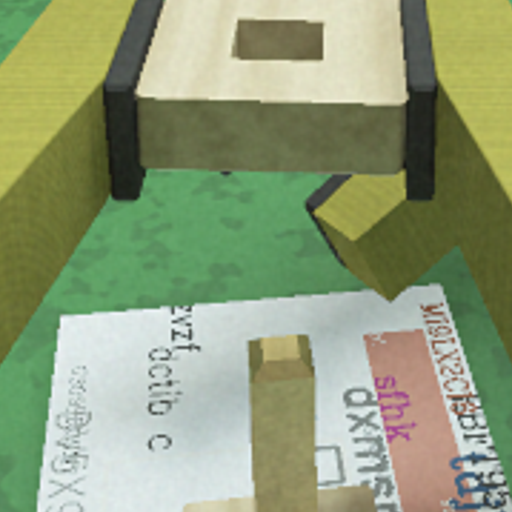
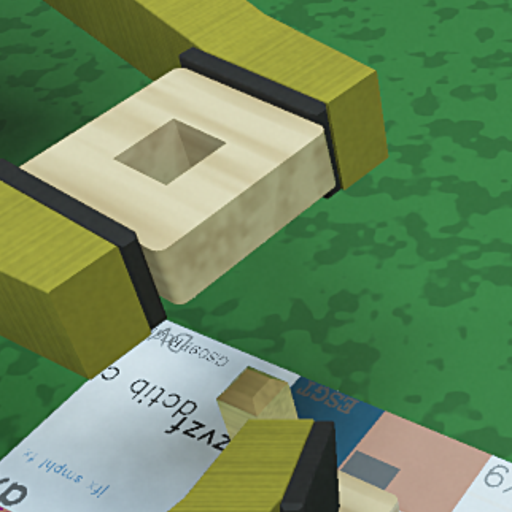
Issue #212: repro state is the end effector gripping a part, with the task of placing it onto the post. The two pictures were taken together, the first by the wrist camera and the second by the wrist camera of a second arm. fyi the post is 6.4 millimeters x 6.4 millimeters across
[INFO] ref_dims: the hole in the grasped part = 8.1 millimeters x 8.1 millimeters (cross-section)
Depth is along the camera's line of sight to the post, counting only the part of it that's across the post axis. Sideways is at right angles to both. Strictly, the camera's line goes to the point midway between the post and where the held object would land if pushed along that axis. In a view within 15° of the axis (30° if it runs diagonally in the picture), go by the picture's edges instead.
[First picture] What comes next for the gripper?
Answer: Turn the part 8° counterclockwise, as seen from its tail end. Then guide it straight on.
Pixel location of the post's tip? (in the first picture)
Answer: (280, 347)
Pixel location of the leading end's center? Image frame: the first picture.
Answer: (277, 107)
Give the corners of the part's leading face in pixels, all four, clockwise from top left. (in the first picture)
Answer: (172, 48), (394, 55), (404, 178), (137, 170)
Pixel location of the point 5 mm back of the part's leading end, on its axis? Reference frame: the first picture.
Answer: (278, 59)
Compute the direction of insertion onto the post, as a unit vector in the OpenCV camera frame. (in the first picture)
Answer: [0.00, 0.93, 0.37]
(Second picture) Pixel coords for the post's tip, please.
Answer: (249, 383)
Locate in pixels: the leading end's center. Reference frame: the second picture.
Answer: (190, 206)
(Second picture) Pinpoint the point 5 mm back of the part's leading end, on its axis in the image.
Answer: (176, 167)
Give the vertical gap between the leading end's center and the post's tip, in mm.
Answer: 27.7
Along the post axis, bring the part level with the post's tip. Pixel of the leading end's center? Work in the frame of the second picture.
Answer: (245, 383)
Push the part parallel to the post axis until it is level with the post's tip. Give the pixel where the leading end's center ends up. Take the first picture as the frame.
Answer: (283, 350)
